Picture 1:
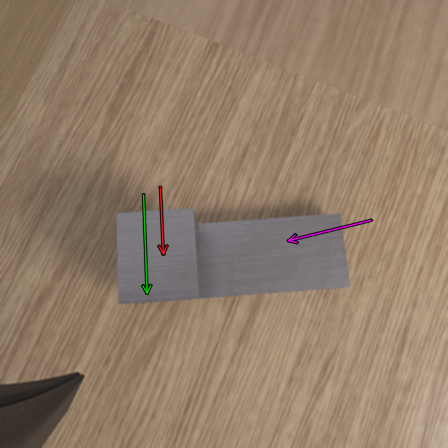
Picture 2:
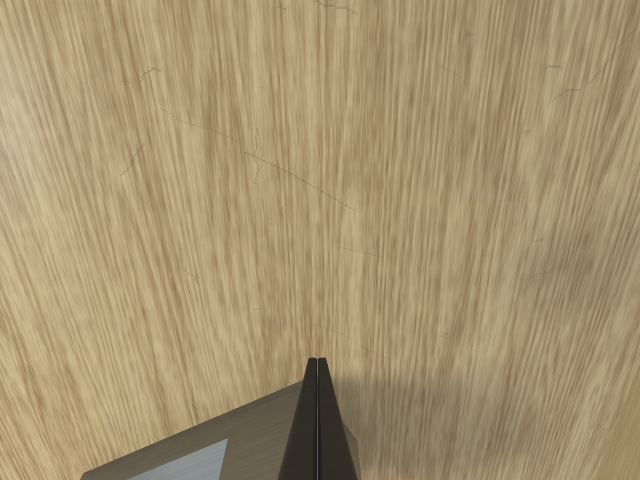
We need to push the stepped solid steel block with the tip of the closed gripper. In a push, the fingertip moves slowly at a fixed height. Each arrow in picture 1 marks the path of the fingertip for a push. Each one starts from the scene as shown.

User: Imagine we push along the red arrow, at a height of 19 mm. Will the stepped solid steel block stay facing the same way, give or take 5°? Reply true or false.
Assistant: false

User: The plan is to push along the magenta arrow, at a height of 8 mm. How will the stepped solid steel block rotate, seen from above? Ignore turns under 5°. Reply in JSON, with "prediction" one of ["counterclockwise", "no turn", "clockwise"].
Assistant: {"prediction": "no turn"}
